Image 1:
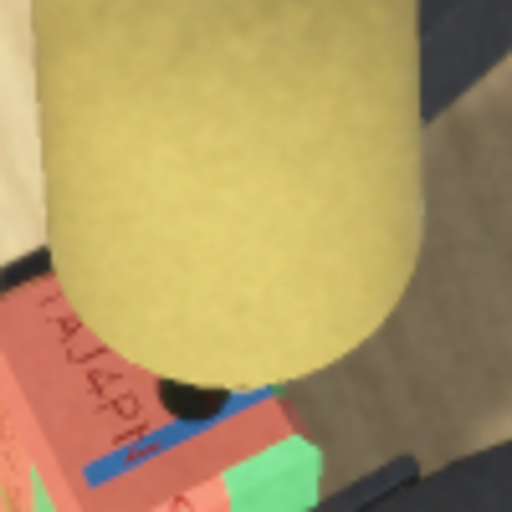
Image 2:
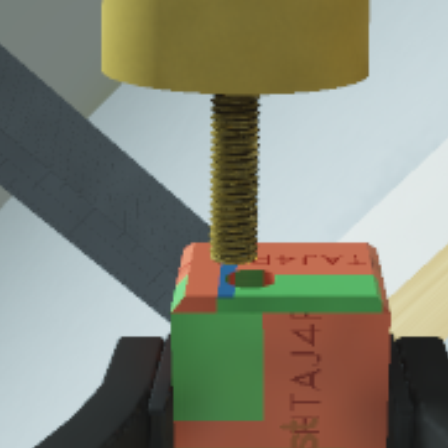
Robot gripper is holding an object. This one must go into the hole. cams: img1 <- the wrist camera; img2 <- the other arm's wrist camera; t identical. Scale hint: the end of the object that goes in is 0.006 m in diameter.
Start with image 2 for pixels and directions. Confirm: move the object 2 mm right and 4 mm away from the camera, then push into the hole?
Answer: Yes. It's already straight, so go ahead.
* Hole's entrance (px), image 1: [193, 387]
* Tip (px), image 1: [243, 361]
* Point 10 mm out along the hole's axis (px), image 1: [194, 325]
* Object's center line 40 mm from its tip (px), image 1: [228, 81]
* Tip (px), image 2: [233, 257]
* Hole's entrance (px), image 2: [251, 278]
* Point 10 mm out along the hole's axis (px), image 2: [250, 202]
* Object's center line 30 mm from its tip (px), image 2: [236, 6]
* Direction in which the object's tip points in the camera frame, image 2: [-0.02, 0.95, 0.31]
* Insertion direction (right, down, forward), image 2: [0.00, 0.94, 0.35]
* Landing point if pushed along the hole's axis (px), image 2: [234, 289]
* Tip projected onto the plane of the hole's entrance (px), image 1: [242, 387]
